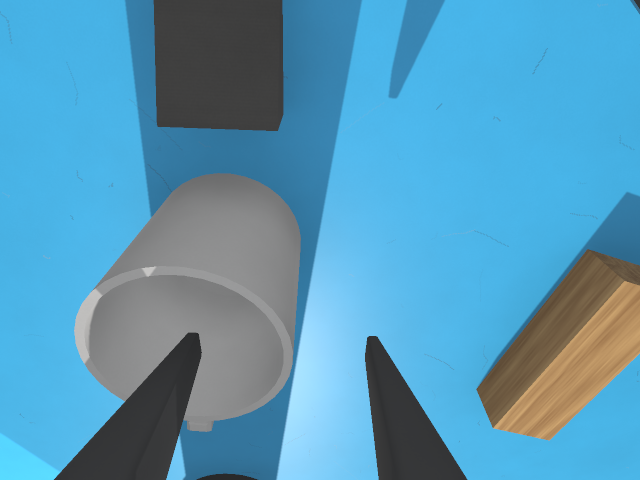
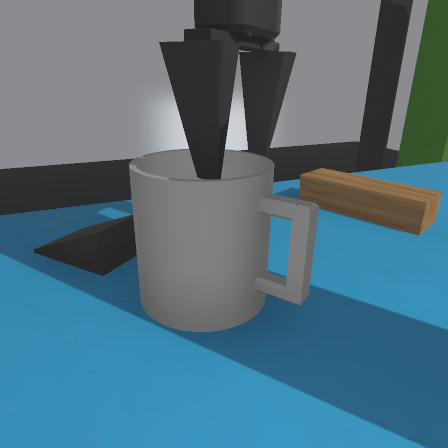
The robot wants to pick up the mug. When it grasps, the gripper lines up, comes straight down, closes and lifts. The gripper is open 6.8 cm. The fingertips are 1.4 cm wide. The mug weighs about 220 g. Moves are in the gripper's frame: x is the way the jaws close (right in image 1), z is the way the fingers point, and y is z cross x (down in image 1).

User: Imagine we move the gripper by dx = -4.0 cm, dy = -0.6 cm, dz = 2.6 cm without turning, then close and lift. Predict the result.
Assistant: A finger hits the mug on the way in.

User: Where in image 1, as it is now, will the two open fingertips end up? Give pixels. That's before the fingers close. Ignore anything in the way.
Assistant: [125, 290] and [274, 293]

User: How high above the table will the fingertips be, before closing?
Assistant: 5.0 cm

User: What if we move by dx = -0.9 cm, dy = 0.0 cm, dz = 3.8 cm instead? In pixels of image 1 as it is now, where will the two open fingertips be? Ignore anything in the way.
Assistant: [201, 285] and [339, 289]

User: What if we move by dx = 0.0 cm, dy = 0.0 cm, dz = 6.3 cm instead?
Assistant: [230, 259] and [353, 262]
